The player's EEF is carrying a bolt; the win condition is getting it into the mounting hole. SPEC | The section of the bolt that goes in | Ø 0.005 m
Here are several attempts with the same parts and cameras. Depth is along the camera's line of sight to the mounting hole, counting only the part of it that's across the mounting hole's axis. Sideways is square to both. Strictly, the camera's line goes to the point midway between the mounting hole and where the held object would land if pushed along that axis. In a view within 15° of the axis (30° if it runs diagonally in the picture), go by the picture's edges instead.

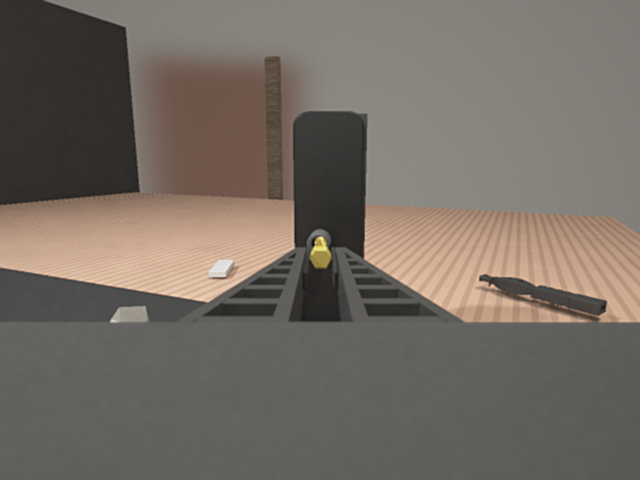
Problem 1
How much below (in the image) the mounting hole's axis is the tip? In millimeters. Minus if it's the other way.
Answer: -1.9

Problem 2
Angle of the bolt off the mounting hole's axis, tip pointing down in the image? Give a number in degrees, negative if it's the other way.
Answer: -1.2

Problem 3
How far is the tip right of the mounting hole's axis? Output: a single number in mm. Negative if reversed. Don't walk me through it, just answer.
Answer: 1.4
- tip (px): (320, 242)
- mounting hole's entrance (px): (318, 244)
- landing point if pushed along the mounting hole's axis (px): (321, 240)

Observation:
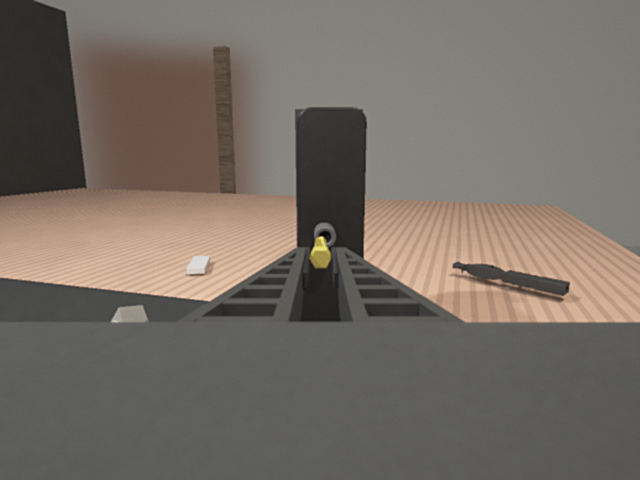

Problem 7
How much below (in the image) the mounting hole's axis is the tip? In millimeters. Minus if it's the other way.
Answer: 0.1

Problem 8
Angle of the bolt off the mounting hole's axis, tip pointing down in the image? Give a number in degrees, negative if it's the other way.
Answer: -0.3

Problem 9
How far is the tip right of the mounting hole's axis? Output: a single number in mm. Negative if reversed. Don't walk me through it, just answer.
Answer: -2.4
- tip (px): (320, 242)
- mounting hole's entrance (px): (325, 237)
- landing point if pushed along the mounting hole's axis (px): (320, 238)

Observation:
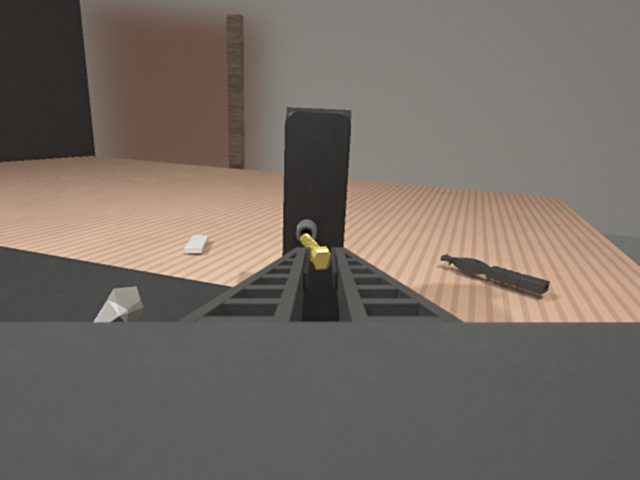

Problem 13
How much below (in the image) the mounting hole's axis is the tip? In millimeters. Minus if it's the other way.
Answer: -3.8

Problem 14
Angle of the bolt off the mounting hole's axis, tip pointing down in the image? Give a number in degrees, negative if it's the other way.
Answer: -0.9

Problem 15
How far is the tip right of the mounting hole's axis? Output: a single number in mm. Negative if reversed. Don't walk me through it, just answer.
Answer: 0.6
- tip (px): (305, 239)
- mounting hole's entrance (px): (306, 234)
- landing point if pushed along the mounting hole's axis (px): (307, 227)

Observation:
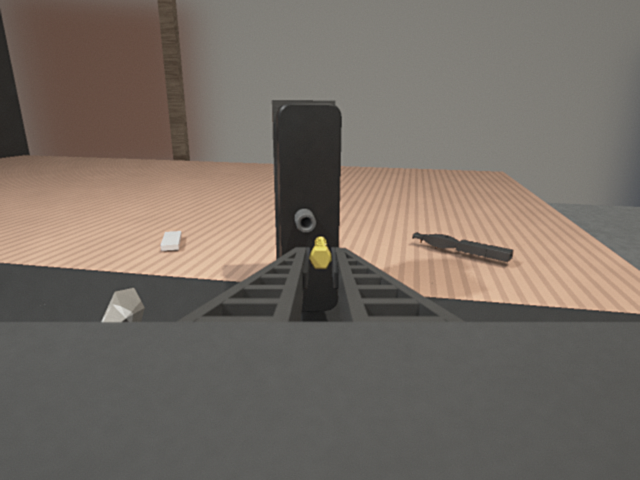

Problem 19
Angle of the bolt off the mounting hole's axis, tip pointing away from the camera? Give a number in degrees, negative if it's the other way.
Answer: 7.5

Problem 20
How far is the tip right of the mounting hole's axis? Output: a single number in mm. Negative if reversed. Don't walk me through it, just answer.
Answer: 2.9
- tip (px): (320, 242)
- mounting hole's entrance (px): (306, 223)
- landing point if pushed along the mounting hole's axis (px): (312, 223)

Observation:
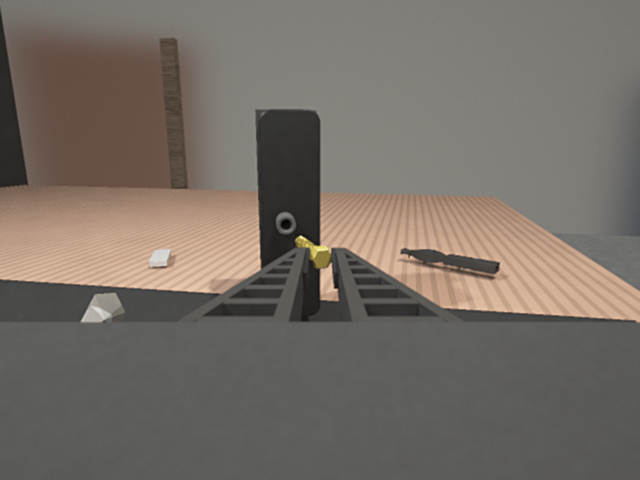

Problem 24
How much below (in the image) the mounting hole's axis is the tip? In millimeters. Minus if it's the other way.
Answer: 0.5

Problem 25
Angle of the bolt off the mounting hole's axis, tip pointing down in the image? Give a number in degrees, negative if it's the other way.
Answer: -0.6

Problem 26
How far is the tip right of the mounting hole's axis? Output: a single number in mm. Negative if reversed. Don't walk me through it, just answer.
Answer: 4.0
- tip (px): (300, 241)
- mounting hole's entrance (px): (286, 225)
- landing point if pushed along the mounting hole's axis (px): (294, 226)

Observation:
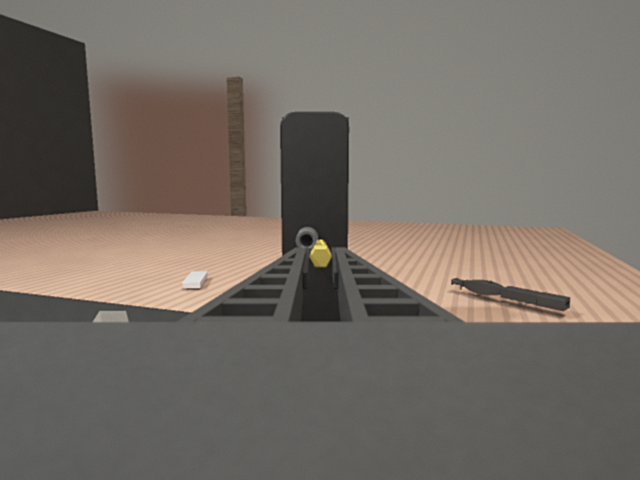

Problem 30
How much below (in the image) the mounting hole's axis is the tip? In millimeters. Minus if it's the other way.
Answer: 0.9

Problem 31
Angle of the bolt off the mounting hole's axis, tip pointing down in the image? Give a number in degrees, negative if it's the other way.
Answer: 0.0

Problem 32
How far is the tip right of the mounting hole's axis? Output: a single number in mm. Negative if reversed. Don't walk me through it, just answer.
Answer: 6.4
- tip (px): (320, 245)
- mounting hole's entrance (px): (306, 241)
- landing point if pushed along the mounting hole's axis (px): (320, 243)

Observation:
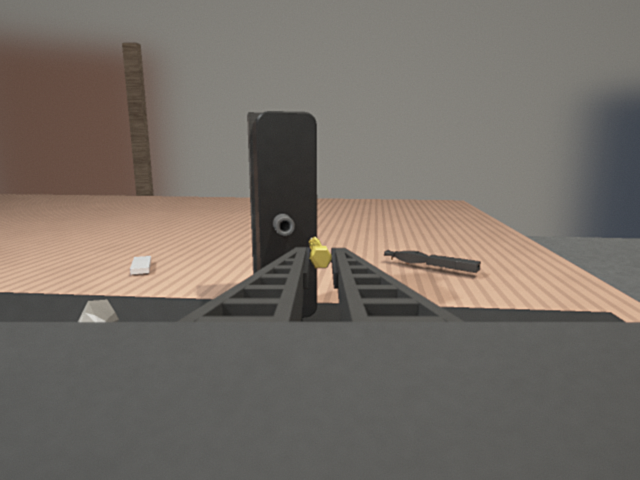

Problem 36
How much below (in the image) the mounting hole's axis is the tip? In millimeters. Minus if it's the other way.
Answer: 0.9

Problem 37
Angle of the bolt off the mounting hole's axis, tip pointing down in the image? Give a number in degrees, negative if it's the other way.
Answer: 0.3

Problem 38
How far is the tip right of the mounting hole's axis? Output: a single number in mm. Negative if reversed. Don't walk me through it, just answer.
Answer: 8.0
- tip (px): (314, 242)
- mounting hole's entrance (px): (285, 226)
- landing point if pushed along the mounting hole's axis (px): (300, 227)

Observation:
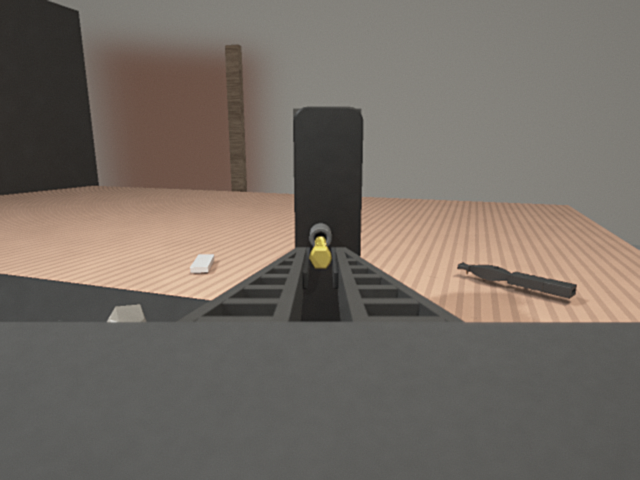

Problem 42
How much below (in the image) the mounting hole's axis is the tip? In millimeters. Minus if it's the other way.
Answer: 0.0

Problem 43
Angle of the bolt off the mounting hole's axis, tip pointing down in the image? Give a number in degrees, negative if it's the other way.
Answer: 0.0

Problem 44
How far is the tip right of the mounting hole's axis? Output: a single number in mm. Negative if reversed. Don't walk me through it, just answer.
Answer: 0.0
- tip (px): (320, 242)
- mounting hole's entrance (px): (320, 238)
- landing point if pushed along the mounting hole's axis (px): (320, 238)
